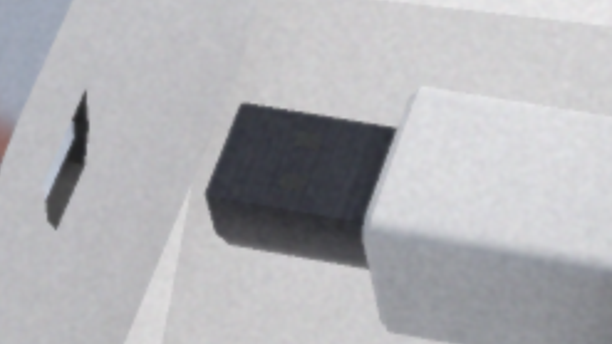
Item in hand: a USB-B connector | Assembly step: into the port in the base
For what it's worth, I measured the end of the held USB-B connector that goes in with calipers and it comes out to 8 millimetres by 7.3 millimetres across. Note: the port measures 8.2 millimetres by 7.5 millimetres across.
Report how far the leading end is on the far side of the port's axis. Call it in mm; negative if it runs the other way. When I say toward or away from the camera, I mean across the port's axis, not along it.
0.8

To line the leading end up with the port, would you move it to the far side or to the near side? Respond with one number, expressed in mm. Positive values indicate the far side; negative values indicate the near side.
-0.8

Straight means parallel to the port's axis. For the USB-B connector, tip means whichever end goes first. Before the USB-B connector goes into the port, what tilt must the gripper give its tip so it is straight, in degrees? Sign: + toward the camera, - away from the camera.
+7°

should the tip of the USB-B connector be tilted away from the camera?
no

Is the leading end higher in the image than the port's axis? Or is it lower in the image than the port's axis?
higher

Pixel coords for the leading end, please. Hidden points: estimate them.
(229, 180)

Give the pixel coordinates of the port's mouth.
(67, 166)

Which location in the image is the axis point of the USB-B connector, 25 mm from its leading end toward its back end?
(584, 241)

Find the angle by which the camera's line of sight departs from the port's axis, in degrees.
76 degrees

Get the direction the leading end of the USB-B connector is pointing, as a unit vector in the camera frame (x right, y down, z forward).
[-0.95, -0.18, 0.27]

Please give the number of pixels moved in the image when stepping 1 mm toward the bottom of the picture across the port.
14.7

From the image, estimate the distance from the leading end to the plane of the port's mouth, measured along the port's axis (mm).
10.9 mm

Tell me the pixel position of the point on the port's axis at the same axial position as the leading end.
(219, 209)

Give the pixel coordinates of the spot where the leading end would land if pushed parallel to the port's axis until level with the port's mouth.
(78, 138)

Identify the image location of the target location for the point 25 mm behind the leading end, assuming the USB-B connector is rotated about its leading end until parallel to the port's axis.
(583, 278)

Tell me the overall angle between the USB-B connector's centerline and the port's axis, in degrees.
9 degrees
